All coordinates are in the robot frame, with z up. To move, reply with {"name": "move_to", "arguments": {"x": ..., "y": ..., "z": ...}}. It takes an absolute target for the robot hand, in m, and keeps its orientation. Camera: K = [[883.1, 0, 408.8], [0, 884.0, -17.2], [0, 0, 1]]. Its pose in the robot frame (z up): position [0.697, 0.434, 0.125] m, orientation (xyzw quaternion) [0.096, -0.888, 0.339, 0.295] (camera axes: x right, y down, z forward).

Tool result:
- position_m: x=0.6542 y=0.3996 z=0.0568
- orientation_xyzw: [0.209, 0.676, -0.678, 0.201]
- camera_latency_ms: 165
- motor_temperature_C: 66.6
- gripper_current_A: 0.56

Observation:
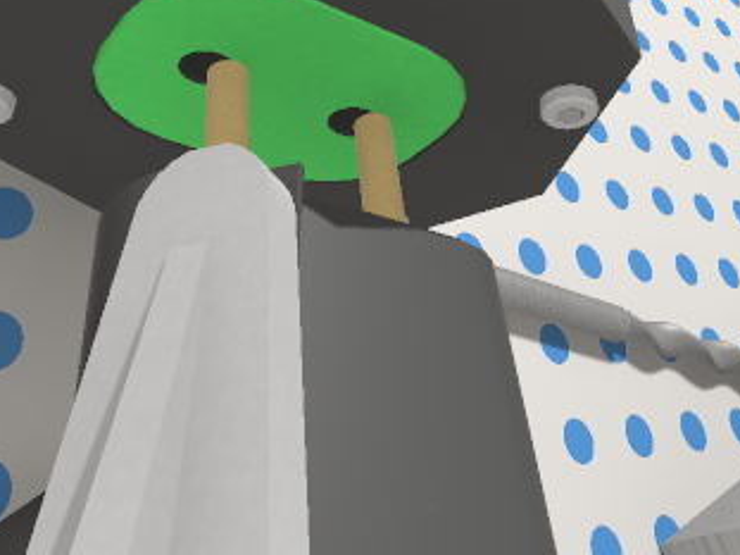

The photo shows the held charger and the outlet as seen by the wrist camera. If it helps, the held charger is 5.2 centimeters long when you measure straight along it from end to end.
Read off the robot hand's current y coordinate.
0.3996 m
